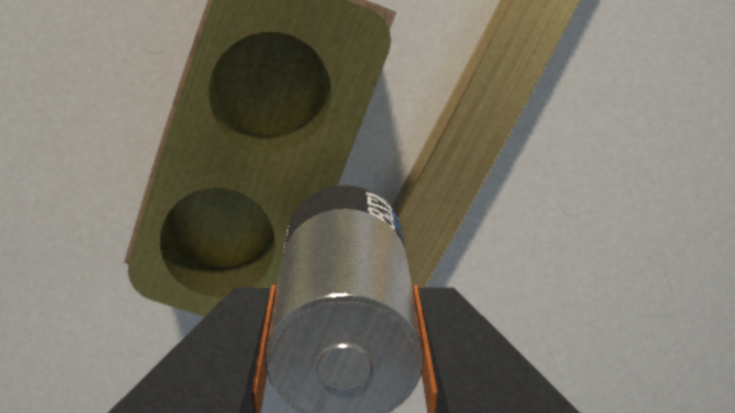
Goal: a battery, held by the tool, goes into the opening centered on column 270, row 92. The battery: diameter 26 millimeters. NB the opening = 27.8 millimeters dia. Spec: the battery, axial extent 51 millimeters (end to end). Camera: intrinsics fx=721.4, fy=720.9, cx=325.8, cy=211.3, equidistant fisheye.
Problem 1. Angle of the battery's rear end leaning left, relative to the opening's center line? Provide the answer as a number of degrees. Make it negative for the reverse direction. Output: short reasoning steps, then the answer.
Tip at [344, 239]
50 mm back along its center line: [344, 364]
If it were straight, that would be at [380, 341]
The difference has a component of 35.0 px left
At about 6.14 px/mm, that's 35.0 / 6.14 = 5.7 mm
Its rear end leans asin(5.7 / 50) = 7° that way, so its tip points right
So: 7
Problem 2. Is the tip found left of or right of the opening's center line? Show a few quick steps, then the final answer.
Tip at [344, 239], opening at [270, 92]
Gap along the axis ≈ 10.8 mm
Pushed straight in, it lands at [339, 224]
Its miss has a component of 68.5 px right
Scale that way ≈ 4.31 px/mm
Offset = 68.5 / 4.31 = 15.9 mm
So: Right
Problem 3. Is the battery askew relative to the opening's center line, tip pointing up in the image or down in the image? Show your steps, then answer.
Tip at [344, 239]
50 mm back along its center line: [344, 364]
If it were straight, that would be at [380, 341]
The difference has a component of 22.9 px down in the image
At about 5.41 px/mm, that's 22.9 / 5.41 = 4.2 mm
Its rear end leans asin(4.2 / 50) = 5° that way, so its tip points up in the image
So: Up
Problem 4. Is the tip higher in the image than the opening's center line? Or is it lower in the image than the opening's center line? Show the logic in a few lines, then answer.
Tip at [344, 239], opening at [270, 92]
Gap along the axis ≈ 10.8 mm
Pushed straight in, it lands at [339, 224]
Its miss has a component of 133.4 px down in the image
Scale that way ≈ 4.2 px/mm
Offset = 133.4 / 4.2 = 31.8 mm
So: Lower
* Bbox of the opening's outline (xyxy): [208, 31, 331, 152]
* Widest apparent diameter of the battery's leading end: 115 px
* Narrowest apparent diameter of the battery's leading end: 105 px
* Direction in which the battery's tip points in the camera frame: [0.02, -0.38, 0.93]
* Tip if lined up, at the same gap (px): [270, 99]
